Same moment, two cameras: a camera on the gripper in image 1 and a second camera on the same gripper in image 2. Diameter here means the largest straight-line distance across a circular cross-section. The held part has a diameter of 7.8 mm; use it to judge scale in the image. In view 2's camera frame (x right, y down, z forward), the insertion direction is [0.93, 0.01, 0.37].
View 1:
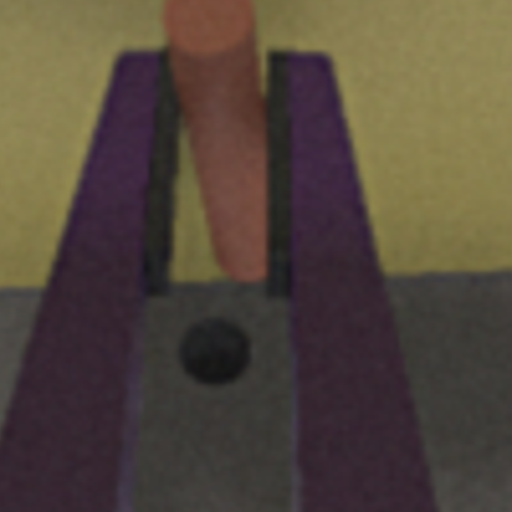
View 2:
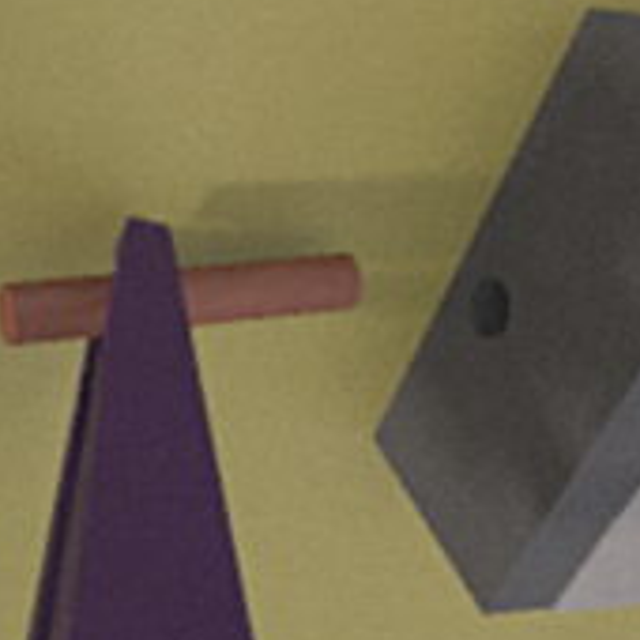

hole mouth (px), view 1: (215, 351)
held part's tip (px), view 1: (248, 248)
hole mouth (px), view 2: (489, 308)
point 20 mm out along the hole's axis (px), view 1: (213, 277)
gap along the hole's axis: 25.4 mm
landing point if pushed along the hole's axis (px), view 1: (247, 345)
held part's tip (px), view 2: (346, 281)
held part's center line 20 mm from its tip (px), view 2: (214, 294)
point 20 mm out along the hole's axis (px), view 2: (372, 307)

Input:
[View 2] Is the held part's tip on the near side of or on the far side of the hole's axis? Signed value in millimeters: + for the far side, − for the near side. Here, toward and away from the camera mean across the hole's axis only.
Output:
-1.9
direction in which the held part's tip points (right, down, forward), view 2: [0.93, -0.09, 0.37]

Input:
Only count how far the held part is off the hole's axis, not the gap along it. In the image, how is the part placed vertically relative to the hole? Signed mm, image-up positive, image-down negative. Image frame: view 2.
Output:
+3.5 mm

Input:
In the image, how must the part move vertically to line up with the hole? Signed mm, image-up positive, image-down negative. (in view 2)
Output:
-3.5 mm
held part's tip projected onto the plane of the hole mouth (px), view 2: (498, 283)

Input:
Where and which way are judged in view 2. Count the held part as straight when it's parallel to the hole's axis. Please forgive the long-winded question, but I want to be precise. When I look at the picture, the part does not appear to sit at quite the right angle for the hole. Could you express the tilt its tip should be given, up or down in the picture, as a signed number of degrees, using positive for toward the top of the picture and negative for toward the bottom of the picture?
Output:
-6°
